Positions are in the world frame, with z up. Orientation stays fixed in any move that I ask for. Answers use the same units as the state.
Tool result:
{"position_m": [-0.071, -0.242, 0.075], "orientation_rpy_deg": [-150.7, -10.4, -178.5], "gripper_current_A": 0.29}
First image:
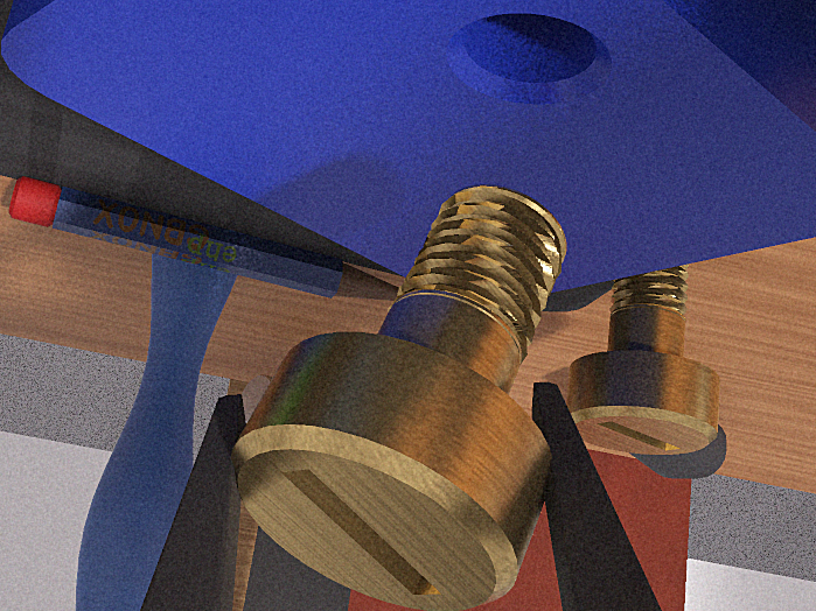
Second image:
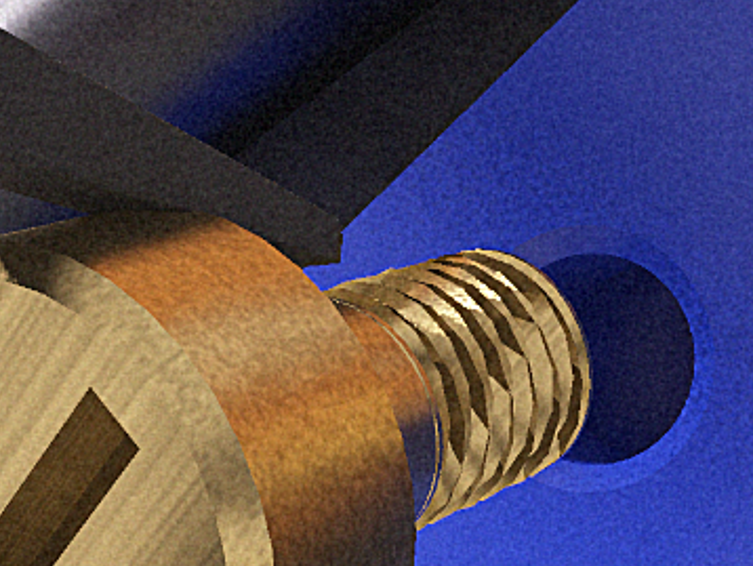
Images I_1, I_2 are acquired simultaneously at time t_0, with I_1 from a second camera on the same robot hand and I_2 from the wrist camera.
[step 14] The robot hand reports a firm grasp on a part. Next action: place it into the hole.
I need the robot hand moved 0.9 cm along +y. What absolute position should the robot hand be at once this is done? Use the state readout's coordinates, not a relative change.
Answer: [-0.071, -0.233, 0.075]
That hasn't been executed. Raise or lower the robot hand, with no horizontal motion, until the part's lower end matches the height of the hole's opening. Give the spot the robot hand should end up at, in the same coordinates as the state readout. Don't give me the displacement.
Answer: [-0.071, -0.242, 0.052]
